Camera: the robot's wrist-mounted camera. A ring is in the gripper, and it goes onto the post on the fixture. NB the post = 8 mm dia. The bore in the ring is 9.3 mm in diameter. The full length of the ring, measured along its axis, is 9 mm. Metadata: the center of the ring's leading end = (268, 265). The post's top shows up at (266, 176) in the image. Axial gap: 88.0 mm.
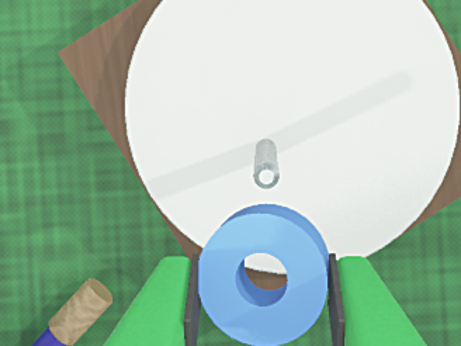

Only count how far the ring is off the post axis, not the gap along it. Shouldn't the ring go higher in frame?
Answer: Yes
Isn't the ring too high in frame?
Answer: No
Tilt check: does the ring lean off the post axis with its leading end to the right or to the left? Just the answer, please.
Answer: Right
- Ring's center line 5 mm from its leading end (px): (264, 273)
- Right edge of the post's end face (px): (273, 176)
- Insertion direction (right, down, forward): [0.01, 0.01, 1.00]
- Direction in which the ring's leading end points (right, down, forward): [0.15, 0.02, 0.99]
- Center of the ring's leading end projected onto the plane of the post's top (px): (266, 181)
